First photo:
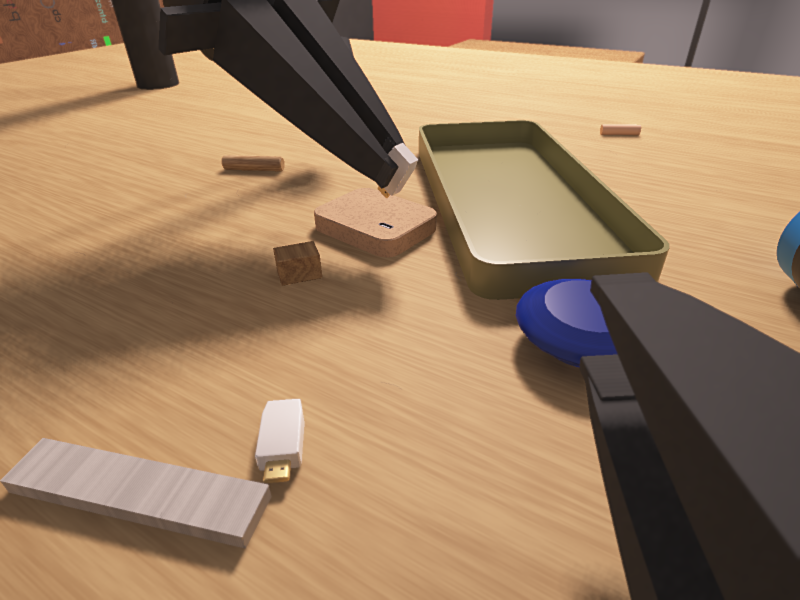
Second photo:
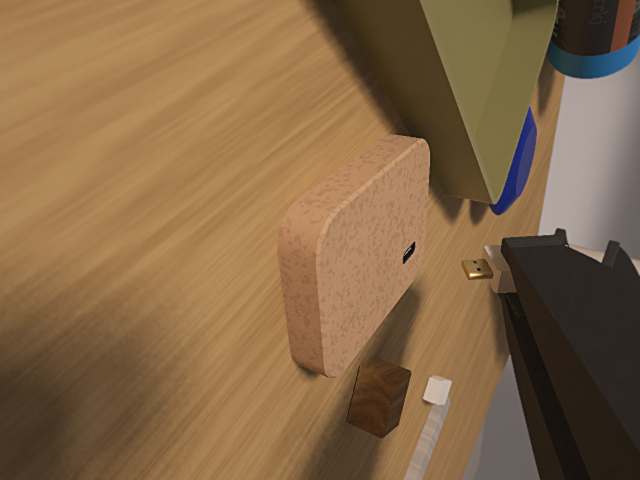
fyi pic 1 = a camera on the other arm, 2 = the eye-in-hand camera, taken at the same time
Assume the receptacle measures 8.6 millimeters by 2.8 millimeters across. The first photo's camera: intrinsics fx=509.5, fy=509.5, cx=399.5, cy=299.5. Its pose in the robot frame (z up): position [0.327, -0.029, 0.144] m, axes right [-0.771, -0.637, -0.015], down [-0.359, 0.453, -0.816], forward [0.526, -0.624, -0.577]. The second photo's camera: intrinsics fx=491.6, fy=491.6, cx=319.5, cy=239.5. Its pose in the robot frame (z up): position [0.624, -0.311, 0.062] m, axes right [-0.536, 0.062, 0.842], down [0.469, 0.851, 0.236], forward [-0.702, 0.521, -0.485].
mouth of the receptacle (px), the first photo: [386, 225]
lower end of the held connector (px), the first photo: [382, 192]
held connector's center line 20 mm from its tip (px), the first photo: [397, 168]
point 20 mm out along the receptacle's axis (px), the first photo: [384, 192]
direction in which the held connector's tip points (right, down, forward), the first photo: [-0.40, 0.46, 0.79]
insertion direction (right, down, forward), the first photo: [0.01, 0.82, 0.58]
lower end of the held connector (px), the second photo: [465, 269]
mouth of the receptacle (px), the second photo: [409, 252]
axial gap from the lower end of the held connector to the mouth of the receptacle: 18.8 mm
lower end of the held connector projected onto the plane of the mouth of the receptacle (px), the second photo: [405, 253]
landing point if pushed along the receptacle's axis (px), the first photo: [383, 223]
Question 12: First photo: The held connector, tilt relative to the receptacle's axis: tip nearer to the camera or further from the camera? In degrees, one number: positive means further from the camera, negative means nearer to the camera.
25
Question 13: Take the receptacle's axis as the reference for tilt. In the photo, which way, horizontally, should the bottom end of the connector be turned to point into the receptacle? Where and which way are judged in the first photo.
Right
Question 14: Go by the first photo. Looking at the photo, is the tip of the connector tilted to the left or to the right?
To the left.
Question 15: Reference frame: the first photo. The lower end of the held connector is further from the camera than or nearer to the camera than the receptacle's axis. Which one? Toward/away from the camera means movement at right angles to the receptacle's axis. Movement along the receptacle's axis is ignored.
further
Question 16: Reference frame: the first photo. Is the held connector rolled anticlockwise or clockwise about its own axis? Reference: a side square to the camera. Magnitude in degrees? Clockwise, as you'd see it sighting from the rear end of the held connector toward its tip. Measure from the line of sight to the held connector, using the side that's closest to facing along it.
Unclear from this view: probably between 44° clockwise and 12° clockwise. I'd look again from closer, or from another side.
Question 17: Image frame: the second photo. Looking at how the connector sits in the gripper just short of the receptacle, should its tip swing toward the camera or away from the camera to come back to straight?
Its tip should swing 30° away from the camera.
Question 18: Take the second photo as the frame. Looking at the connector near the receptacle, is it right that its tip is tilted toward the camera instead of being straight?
Yes
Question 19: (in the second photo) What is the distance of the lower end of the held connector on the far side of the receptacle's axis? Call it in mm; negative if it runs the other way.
-2.8
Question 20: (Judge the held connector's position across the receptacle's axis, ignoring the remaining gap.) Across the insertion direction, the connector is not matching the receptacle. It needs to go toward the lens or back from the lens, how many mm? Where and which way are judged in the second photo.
Back from the lens, 2.8 mm.
